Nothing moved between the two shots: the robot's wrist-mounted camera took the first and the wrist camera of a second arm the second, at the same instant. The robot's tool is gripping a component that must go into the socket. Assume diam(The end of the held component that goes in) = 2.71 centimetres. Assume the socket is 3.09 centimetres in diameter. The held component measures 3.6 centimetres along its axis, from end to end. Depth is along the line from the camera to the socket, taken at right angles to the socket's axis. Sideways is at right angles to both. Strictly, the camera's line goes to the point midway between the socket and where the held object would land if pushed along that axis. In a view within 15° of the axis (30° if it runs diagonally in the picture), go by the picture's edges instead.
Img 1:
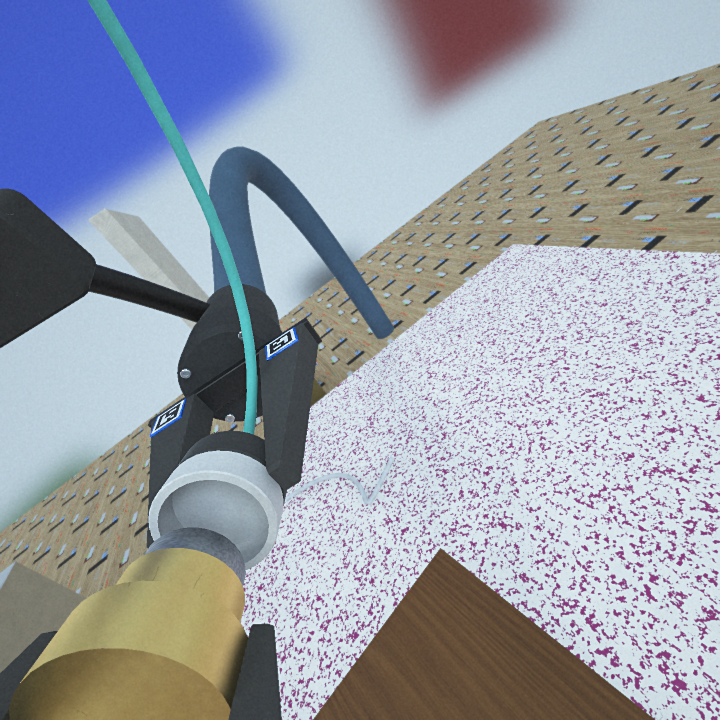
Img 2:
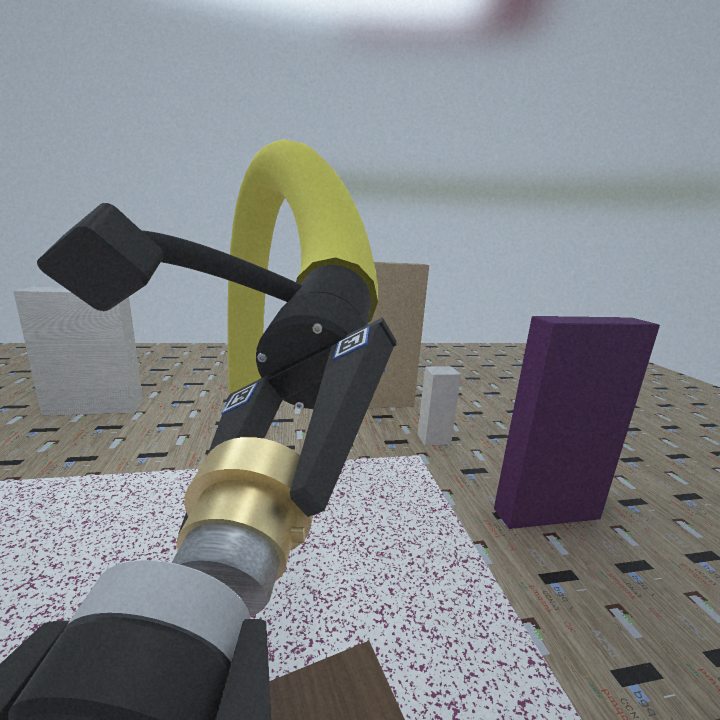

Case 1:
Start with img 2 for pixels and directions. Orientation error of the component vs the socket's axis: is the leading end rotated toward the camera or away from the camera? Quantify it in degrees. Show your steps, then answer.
Leading end at [217, 591]
30 mm back along its center line: [255, 496]
If it were straight, that would be at [254, 497]
The difference has a component of 0.3 px toward the camera
At about 2.06 px/mm, that's 0.3 / 2.06 = 0.1 mm
Its tail end leans asin(0.1 / 30) = 0° that way
Answer: 0°

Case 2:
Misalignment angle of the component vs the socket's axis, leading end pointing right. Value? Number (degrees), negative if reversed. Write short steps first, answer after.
Leading end at [217, 591]
30 mm back along its center line: [255, 496]
If it were straight, that would be at [254, 497]
The difference has a component of 0.4 px right
At about 3.12 px/mm, that's 0.4 / 3.12 = 0.1 mm
Its tail end leans asin(0.1 / 30) = 0° that way
Answer: 0

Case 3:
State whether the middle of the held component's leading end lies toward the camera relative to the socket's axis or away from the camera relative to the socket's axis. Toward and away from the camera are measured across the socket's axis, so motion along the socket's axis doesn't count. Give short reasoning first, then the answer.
Img 2: leading end at [217, 591], socket at [175, 606]
Img 1: leading end at [196, 566], socket at [213, 526]
Let g be the gap along the axis, d the offset away from img 2's camera, and s the offset to the right in img 2
s ≈ 7.9 mm
In img 2 it looks 5.5 mm out along the axis: 0.92 g - 0.4 d + 0.01 s = 5.5
In img 1 it looks 0.1 mm across the axis (right is positive): 0.98 d - 0.17 s = 0.1
Solving: g = 6.5 mm, d = 1.5 mm
Answer: away
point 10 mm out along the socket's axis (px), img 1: [201, 554]
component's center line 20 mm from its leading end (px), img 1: [164, 639]
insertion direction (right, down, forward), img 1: [-0.05, -0.29, 0.95]
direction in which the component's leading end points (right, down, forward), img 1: [-0.04, -0.30, 0.95]
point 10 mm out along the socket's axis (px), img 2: [194, 565]
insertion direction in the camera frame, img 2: [-0.08, 0.49, -0.87]
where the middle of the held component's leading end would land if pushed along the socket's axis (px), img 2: [206, 619]
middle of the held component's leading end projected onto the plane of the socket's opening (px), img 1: [204, 548]

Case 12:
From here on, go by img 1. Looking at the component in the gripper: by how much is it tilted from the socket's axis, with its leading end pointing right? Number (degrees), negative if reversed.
0
